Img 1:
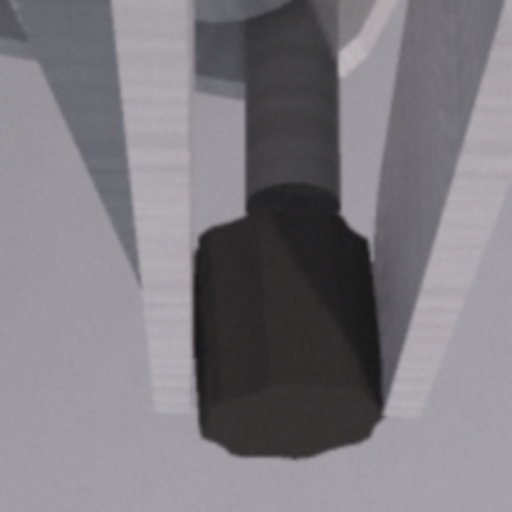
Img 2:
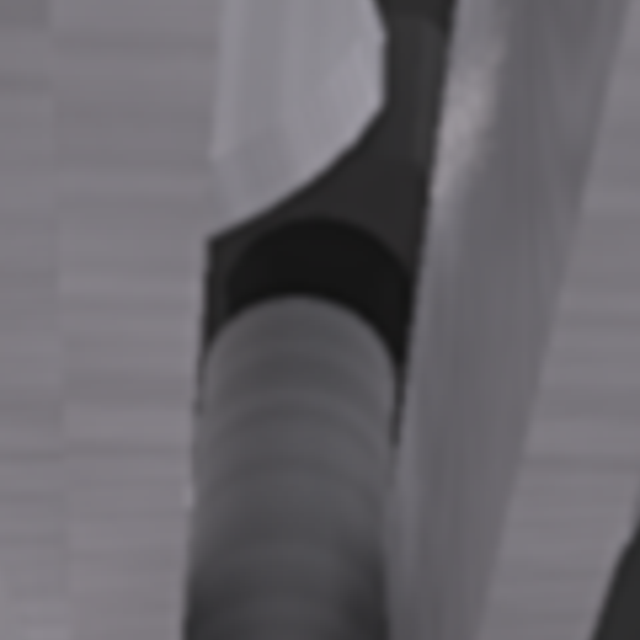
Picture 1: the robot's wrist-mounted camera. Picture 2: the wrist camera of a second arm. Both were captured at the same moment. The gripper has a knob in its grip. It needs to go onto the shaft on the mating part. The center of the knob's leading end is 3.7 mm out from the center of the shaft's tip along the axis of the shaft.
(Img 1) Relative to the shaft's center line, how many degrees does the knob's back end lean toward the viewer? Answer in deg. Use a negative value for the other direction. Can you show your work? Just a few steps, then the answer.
Leading end at (277,252)
10 mm back along its center line: (287,355)
If it were straight, that would be at (278,355)
The difference has a component of 0.3 px toward the viewer
At about 4.99 px/mm, that's 0.3 / 4.99 = 0.1 mm
Its back end leans asin(0.1 / 10) = 1° that way, so its leading end points away from the viewer
=> 1
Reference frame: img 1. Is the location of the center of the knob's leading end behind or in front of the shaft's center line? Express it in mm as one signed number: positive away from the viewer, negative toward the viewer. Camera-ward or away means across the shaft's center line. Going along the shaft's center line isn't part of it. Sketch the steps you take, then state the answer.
Img 1: leading end at (277,252), shaft at (292,208)
Img 2: leading end at (318,311), shaft at (297,386)
Let g be the gap along the axis, d the offset away from img 1's camera, and s the offset to the right in img 1
s ≈ -1.3 mm
In img 1 it looks 3.8 mm out along the axis: 0.87 g + 0.5 d = 3.8
In img 2 it looks 0.8 mm across the axis (right is positive): 0.95 d + 0.31 s = 0.8
Solving: g = 3.6 mm, d = 1.3 mm
=> 1.3
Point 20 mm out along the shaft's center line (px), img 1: (294,417)
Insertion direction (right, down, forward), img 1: [-0.01, -0.96, 0.28]
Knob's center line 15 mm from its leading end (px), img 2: (331,172)
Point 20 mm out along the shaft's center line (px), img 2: (309,167)
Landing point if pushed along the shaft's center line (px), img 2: (316,354)
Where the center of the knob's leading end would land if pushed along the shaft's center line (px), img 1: (277,215)
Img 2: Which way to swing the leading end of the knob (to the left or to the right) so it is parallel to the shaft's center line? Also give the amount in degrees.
Right, 1°
